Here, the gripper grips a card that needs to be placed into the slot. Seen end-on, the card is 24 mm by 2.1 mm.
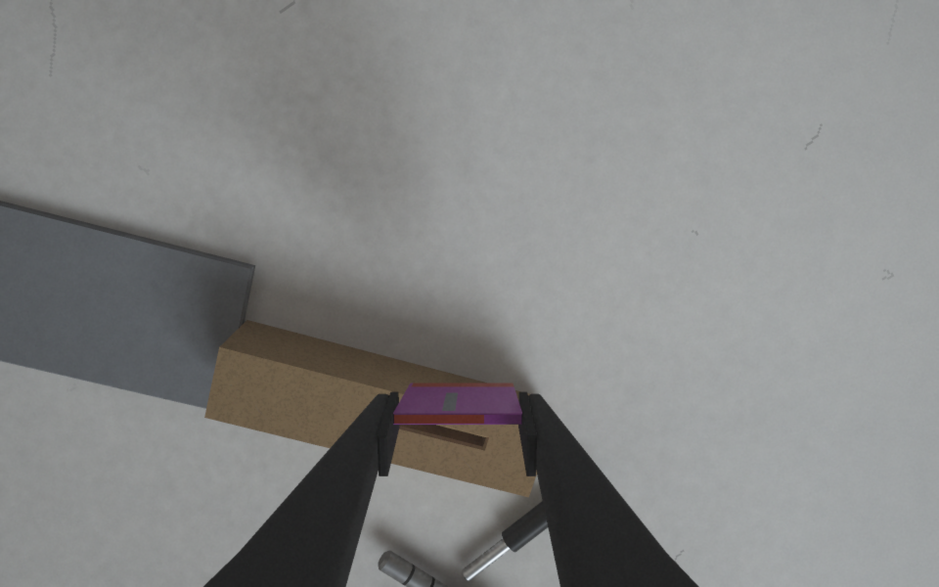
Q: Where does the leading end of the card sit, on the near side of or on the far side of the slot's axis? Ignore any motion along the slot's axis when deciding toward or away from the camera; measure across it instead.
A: Near side

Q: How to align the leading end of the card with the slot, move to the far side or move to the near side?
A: Far side

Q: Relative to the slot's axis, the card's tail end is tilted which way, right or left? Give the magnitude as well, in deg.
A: 2° left

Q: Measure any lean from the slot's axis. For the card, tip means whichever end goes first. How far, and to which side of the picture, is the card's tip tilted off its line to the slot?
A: 2° to the right

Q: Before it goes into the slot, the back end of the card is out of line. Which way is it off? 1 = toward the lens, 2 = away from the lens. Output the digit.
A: 1

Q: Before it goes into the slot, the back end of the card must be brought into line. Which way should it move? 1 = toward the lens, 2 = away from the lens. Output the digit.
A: 2

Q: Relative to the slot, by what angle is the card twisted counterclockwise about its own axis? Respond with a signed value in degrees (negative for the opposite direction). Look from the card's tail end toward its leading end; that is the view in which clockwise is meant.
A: +16

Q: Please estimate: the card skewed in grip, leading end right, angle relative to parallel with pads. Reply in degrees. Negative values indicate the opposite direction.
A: +1

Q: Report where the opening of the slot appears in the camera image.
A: (439, 431)

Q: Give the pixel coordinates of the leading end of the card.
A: (461, 387)

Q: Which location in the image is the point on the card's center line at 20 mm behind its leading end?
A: (459, 405)

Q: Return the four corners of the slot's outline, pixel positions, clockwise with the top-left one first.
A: (394, 415), (486, 438), (483, 447), (391, 424)

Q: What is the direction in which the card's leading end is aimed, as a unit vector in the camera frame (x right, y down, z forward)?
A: [0.01, -0.04, 1.00]

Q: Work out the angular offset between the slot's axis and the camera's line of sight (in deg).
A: 26

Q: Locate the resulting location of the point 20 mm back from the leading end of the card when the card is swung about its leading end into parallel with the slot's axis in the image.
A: (463, 425)

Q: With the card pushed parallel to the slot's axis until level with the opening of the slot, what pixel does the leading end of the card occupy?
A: (460, 368)

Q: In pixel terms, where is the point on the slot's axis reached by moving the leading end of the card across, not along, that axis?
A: (438, 454)
